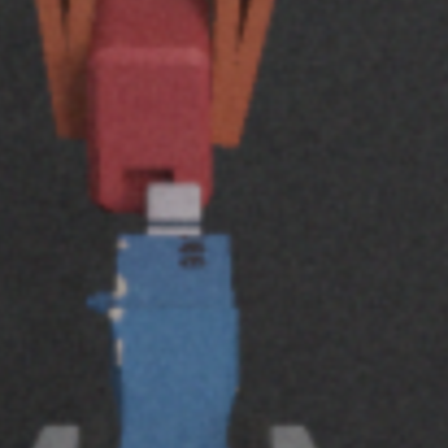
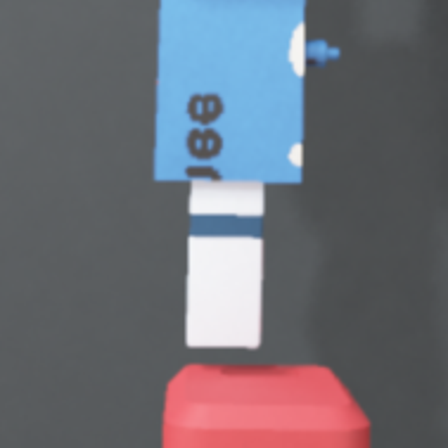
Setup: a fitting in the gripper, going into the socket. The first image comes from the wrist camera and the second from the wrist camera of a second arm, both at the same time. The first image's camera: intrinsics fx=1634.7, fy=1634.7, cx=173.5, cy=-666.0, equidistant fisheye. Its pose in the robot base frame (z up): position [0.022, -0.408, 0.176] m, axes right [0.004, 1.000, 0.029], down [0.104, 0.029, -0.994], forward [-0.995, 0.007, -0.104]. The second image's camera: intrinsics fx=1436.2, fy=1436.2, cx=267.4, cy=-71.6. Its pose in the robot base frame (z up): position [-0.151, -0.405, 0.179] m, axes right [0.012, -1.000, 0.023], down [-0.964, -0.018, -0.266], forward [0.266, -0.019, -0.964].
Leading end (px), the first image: (173, 195)
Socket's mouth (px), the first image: (148, 180)
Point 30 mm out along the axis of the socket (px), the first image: (144, 306)
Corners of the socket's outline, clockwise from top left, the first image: (122, 168), (174, 168), (174, 191), (122, 191)
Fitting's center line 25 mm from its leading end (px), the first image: (173, 300)
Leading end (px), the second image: (223, 344)
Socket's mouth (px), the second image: (259, 372)
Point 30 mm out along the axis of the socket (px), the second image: (267, 27)
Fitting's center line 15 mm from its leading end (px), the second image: (227, 170)
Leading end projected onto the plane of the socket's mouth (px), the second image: (222, 370)
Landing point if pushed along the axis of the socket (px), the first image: (173, 187)

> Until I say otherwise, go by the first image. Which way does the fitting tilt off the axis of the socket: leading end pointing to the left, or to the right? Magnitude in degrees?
0°

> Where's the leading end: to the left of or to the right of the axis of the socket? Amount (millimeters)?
3.2 mm right

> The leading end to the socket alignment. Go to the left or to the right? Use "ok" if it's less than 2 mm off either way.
Left

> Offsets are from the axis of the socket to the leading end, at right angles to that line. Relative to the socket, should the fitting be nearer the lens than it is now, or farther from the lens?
Nearer

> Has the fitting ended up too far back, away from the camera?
Yes
